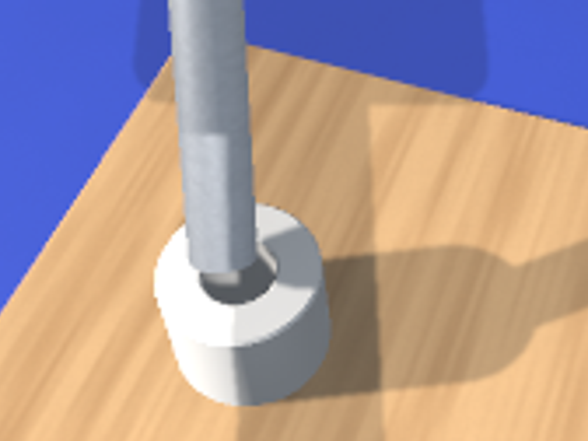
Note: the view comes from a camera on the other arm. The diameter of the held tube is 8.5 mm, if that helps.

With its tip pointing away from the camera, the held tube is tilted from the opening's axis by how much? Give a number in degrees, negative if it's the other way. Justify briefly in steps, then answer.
If it were straight, the held tube would be seen about 35° from end-on
It's seen about 63° from end-on
Its back end leans 63 - 35 = 28° away from the camera, so its tip points towards the camera
Answer: -28
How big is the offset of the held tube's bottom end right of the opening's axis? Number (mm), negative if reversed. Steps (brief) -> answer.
Tip at x=223, y=256, opening at x=238, y=269
Gap along the axis ≈ 3.5 mm
Pushed straight in, it lands at x=226, y=272
Its miss has a component of 11.9 px left
Scale that way ≈ 8.11 px/mm
Offset = 11.9 / 8.11 = 1.5 mm
Answer: -1.5
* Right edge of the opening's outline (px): x=275, y=259
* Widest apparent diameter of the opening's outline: 78 px
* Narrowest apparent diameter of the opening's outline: 64 px
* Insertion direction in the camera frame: [0.05, 0.69, 0.72]
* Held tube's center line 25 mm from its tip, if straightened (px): x=191, y=125
